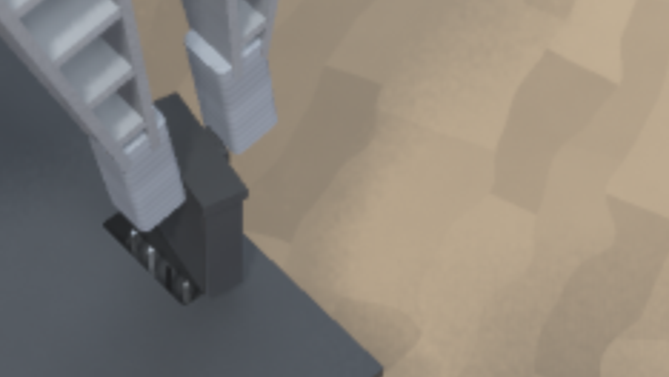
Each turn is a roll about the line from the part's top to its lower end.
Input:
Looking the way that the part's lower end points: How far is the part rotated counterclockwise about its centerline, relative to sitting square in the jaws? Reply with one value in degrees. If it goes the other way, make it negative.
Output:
-12
